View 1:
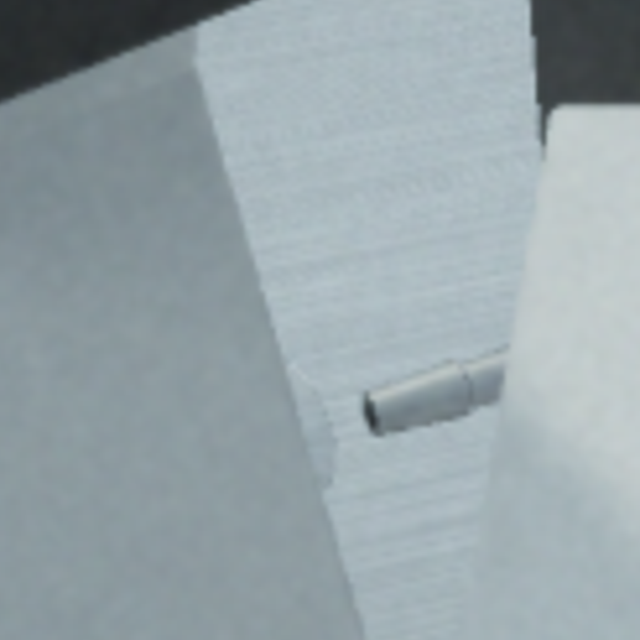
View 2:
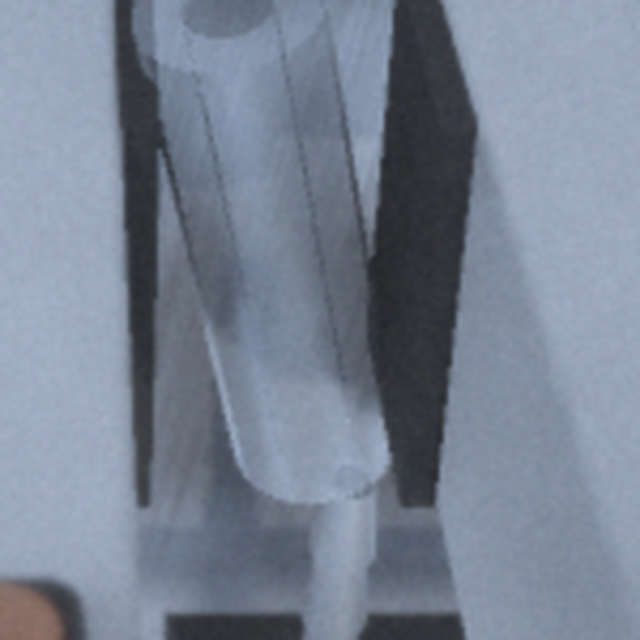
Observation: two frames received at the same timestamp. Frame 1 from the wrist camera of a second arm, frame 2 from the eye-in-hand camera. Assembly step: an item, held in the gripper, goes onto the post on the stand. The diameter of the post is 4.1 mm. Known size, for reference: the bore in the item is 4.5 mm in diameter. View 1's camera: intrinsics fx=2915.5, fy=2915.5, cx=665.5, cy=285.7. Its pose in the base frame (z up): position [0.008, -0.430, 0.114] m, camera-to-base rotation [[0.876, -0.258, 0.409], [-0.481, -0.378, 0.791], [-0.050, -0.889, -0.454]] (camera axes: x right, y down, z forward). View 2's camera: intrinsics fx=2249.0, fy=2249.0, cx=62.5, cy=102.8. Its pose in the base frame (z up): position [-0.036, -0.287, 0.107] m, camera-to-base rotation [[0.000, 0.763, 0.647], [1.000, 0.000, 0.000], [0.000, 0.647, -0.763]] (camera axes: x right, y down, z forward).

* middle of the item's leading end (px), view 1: (297, 425)
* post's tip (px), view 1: (370, 414)
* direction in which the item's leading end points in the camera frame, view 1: [0.76, -0.30, 0.57]
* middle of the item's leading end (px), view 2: (316, 441)
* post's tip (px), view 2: (351, 478)
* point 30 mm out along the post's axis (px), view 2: (399, 95)
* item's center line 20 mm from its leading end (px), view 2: (266, 196)
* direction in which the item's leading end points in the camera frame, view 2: [0.20, 0.73, 0.65]
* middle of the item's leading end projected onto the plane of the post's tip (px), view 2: (308, 509)
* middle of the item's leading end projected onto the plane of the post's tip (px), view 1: (383, 399)
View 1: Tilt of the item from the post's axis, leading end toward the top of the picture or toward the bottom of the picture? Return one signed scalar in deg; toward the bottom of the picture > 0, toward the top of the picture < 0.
-4.5
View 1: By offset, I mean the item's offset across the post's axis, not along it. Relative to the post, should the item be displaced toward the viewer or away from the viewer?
Away from the viewer
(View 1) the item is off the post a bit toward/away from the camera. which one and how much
toward, 4 mm
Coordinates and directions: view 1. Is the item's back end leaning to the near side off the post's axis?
yes
